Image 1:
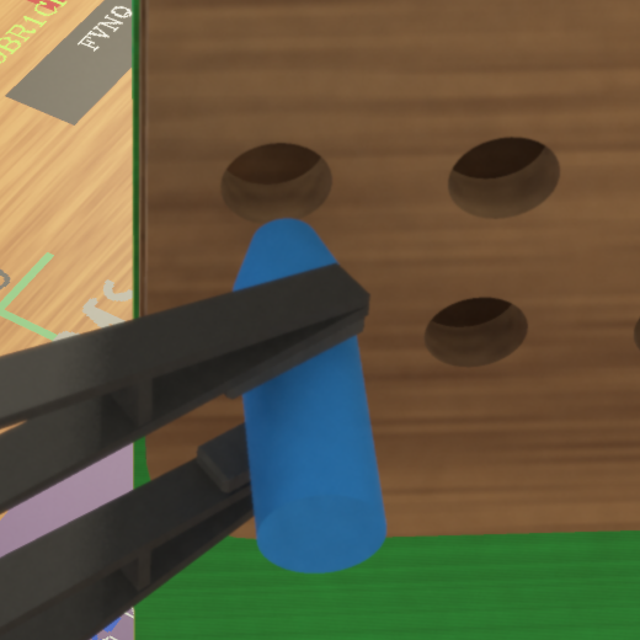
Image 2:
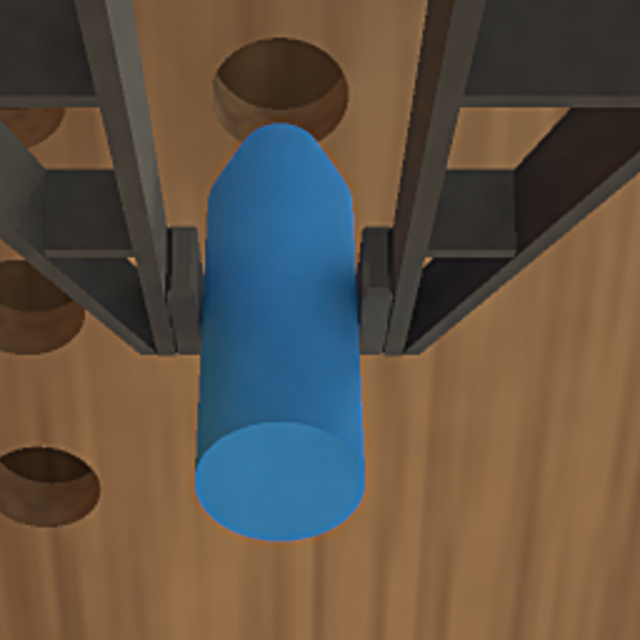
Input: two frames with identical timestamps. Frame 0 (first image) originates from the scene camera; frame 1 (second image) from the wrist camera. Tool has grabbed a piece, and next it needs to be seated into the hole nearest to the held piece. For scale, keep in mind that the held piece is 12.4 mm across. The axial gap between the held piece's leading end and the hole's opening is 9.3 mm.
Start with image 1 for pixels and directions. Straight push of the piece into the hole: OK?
Yes. It's lined up and straight, so guide it straight in.
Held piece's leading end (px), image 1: (284, 242)
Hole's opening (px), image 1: (276, 184)
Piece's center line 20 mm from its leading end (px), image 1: (301, 378)
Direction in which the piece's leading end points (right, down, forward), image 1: [-0.02, -0.71, 0.71]
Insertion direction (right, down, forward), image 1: [-0.02, -0.71, 0.71]
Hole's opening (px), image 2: (279, 96)
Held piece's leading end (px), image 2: (280, 156)
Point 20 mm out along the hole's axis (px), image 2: (279, 232)
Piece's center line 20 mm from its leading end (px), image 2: (280, 305)
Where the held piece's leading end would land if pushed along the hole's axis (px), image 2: (280, 96)
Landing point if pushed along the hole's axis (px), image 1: (276, 184)
